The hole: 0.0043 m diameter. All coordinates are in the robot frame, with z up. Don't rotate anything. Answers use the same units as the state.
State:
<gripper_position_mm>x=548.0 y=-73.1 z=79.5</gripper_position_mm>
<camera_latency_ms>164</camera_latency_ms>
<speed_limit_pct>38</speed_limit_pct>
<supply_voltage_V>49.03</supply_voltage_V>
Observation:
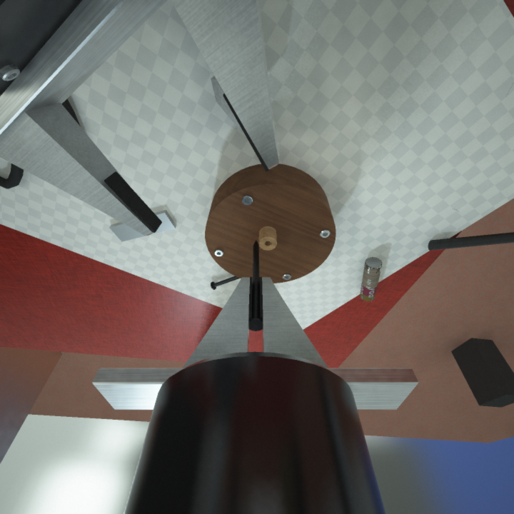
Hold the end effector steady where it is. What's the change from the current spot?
x=0.0 y=0.0 z=0.0
